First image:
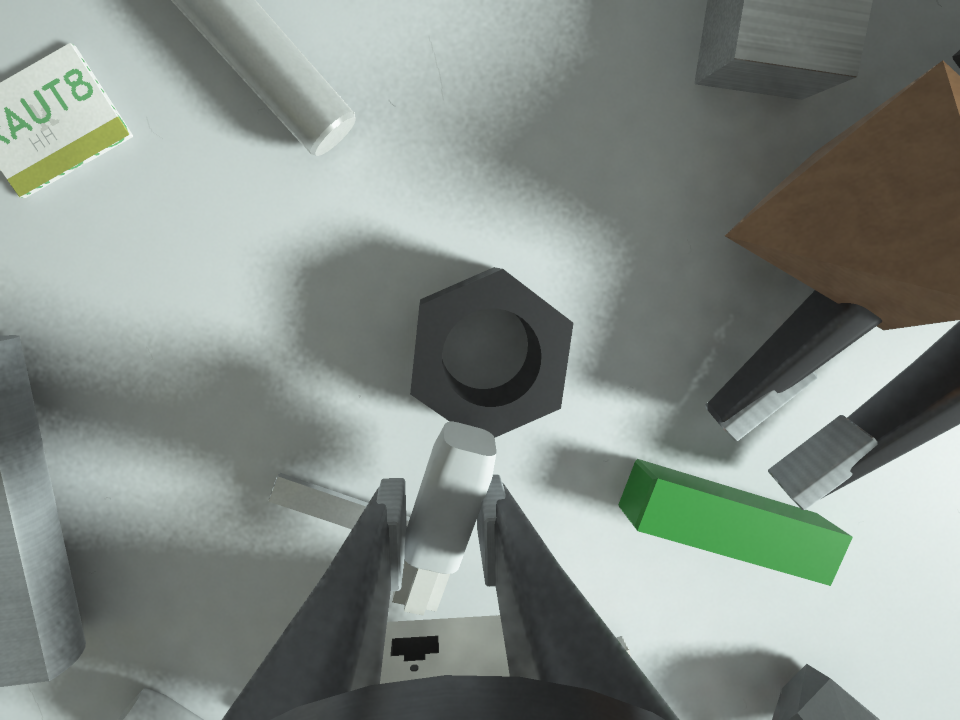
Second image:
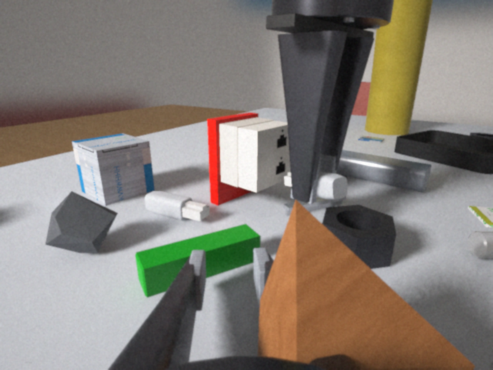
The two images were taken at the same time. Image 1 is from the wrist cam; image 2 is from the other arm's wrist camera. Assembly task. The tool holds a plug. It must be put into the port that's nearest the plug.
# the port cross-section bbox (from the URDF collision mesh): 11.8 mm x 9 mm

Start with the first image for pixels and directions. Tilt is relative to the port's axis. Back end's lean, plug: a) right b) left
a
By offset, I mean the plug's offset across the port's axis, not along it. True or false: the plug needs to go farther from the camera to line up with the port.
False
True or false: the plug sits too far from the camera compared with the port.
True
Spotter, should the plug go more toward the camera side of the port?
Yes
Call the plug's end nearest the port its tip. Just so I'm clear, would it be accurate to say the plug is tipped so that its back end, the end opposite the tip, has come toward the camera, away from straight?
Yes
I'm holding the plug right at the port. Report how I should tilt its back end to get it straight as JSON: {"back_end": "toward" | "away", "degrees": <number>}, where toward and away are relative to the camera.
{"back_end": "away", "degrees": 12}
